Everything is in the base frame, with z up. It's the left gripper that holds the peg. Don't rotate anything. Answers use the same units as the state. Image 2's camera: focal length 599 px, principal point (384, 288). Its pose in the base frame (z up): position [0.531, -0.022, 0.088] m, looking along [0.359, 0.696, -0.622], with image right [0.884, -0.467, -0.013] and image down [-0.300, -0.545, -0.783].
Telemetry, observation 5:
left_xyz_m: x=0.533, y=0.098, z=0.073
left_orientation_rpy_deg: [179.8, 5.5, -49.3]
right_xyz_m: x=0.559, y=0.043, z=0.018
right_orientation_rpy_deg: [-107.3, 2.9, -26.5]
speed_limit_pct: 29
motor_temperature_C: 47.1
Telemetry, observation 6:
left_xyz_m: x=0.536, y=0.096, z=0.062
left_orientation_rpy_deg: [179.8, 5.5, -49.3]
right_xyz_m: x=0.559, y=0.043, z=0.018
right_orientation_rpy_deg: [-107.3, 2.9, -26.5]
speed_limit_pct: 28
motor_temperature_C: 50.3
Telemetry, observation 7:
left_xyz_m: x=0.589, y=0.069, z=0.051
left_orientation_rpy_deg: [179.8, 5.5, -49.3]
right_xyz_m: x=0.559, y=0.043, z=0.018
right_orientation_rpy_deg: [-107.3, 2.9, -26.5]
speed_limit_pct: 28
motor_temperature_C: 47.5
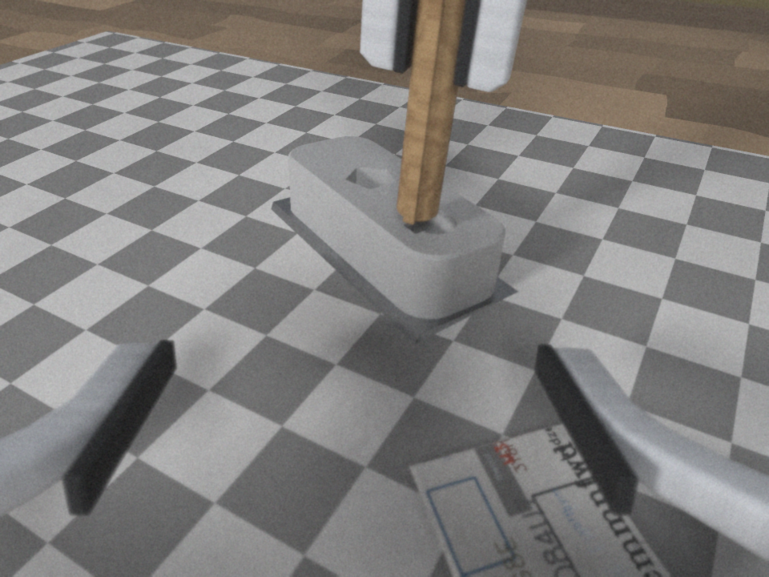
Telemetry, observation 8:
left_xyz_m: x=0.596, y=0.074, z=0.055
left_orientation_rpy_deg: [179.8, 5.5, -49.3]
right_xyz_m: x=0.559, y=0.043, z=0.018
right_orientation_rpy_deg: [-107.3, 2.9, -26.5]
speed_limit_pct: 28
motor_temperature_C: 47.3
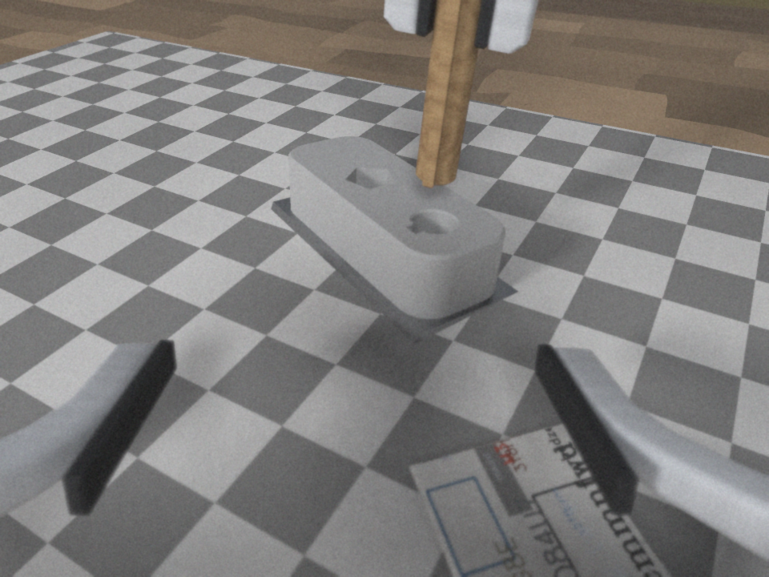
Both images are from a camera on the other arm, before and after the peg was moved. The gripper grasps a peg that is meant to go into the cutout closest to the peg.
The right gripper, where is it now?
x=0.559, y=0.043, z=0.018
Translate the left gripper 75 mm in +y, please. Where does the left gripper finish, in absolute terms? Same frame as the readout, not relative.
x=0.596, y=0.149, z=0.055
